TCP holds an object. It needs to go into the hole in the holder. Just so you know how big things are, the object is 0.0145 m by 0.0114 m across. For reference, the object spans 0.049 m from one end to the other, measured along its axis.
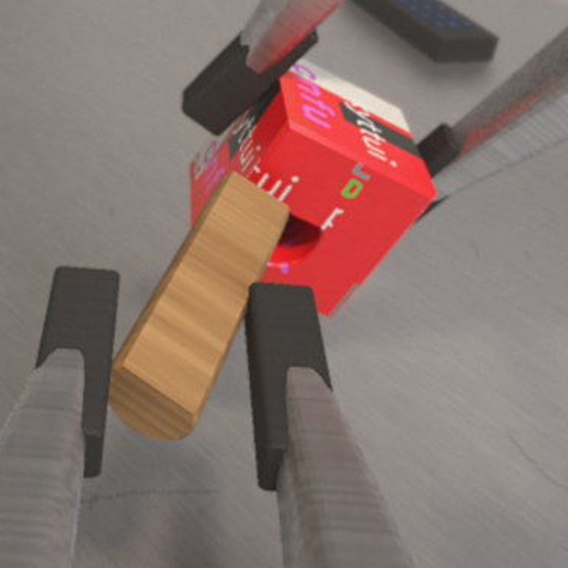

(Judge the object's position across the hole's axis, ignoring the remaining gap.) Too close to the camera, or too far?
Too close.

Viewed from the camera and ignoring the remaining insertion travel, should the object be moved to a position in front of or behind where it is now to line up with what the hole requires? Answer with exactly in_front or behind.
behind

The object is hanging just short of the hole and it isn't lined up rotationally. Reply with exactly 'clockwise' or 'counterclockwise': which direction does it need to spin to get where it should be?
clockwise

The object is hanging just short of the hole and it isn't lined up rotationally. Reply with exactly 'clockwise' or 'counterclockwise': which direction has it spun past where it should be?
counterclockwise

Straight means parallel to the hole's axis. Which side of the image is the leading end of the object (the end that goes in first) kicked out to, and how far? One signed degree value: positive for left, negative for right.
-21°

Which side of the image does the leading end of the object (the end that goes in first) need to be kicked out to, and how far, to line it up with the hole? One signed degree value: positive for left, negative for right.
21°

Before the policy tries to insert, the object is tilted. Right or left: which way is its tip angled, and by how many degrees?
Right, 21 degrees

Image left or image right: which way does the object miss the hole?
Image left

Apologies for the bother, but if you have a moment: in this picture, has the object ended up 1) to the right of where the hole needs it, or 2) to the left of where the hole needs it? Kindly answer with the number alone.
2
